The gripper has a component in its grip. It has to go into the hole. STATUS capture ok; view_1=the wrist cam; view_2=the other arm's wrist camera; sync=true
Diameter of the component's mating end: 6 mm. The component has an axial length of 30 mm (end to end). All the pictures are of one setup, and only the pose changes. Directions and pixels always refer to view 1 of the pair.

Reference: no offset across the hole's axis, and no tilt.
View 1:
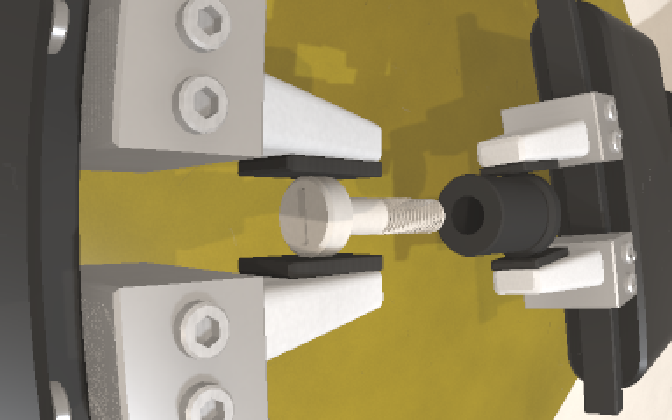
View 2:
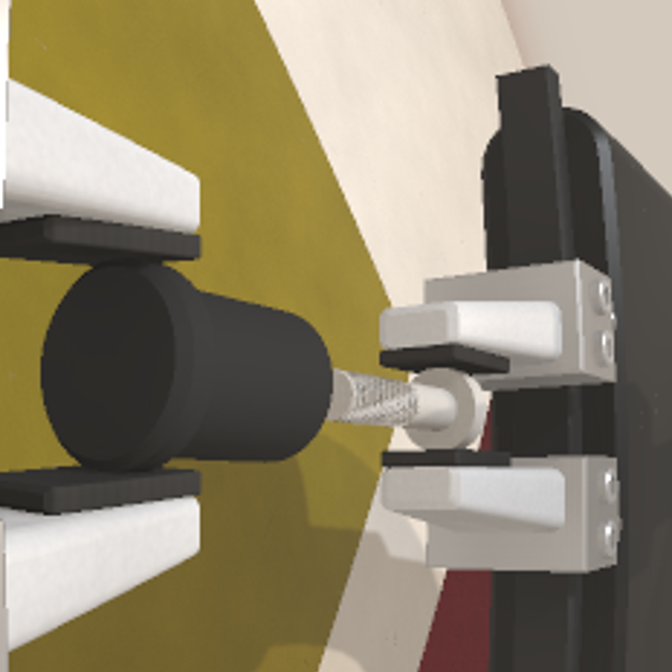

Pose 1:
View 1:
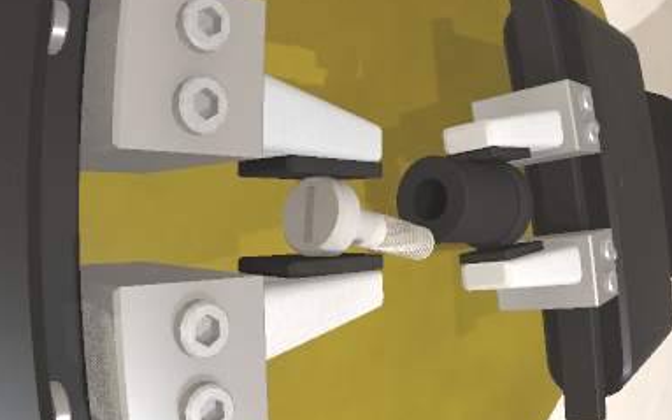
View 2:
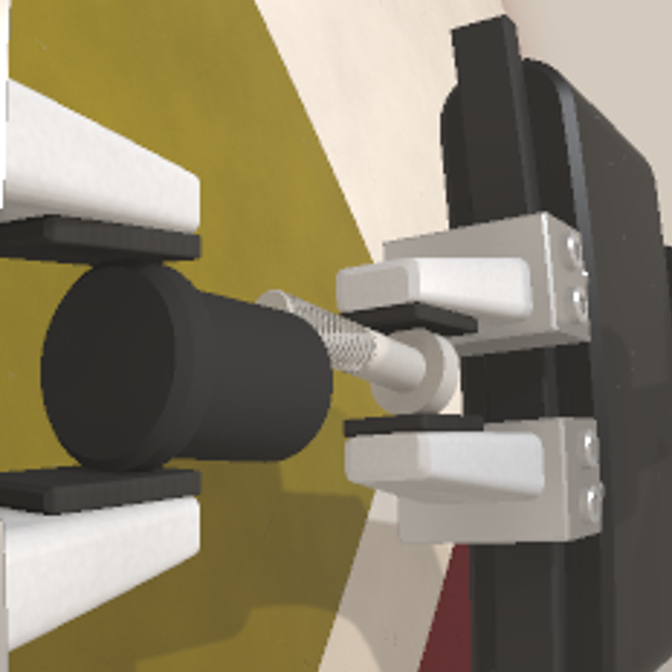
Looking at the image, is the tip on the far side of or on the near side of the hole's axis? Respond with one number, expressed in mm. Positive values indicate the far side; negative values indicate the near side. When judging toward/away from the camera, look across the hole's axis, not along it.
+0.9

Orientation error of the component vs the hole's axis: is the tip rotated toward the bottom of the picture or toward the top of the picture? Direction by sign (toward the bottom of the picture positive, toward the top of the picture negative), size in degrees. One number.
+8

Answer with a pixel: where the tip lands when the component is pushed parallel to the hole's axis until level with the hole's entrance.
(424, 243)
